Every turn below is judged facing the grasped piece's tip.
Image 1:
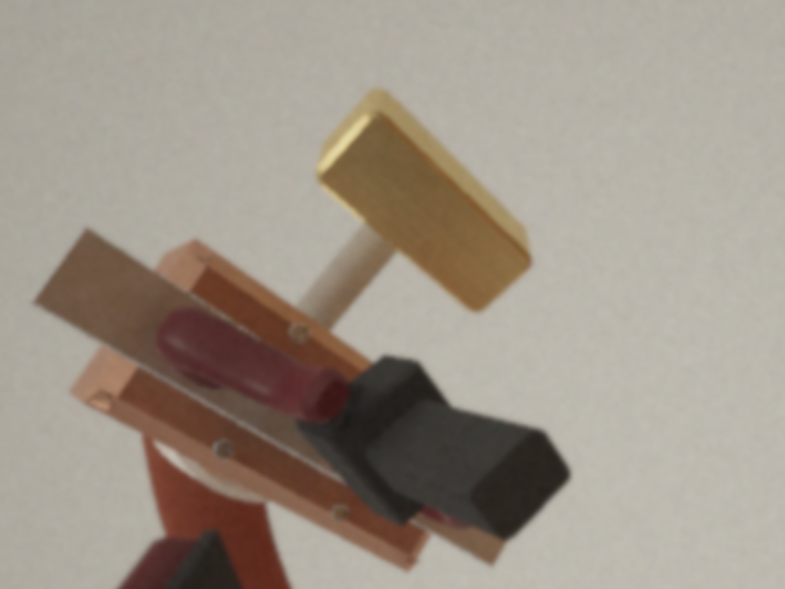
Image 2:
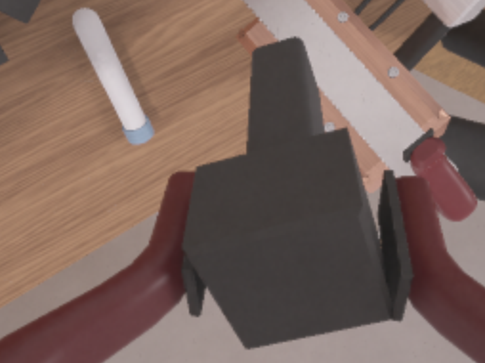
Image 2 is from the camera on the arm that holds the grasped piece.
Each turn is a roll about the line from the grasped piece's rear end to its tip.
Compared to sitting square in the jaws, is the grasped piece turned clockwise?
Yes
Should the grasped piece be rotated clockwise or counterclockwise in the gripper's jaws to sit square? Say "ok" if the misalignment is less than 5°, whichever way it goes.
Counterclockwise
